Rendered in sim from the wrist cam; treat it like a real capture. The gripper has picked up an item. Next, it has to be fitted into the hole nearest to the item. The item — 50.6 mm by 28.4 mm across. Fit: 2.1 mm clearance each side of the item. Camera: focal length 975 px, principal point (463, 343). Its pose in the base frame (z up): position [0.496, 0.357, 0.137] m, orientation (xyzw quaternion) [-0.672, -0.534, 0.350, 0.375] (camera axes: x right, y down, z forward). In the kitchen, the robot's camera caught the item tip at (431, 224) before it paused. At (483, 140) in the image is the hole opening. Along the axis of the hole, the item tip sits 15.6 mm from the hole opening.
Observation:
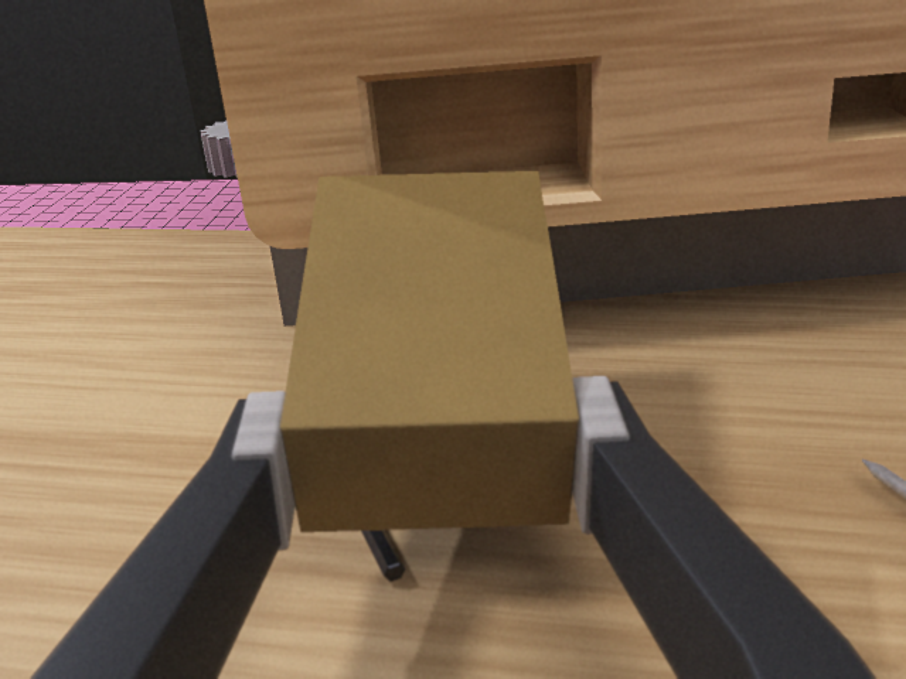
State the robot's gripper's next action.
Tilt the item's rear end 3 degrees to the right and 13 degrees nearer to the camera, pivoting on its leading end. Twist it 3 degrees anticlockwise, as seen from its rear end. Move the item 15.7 mm to the right and 13.7 mm nearer to the camera. Then guide it straight in.

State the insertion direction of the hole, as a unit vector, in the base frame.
[-0.99, 0.13, 0.00]

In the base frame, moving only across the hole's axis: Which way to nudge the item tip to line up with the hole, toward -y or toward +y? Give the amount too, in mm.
+y, 14.6 mm

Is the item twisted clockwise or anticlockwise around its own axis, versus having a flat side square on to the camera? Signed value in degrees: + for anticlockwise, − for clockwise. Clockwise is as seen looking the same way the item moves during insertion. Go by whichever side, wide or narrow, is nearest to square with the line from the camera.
2

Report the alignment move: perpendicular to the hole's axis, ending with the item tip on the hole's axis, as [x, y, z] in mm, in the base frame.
[1.9, 14.6, 14.7]

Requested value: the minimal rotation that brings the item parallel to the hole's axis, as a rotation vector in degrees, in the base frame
[-2, -13, 2]
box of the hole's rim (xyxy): [365, 64, 594, 212]
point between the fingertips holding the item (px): (431, 431)
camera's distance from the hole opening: 24.7 cm
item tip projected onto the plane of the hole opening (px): (429, 202)
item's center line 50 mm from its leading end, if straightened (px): (437, 317)
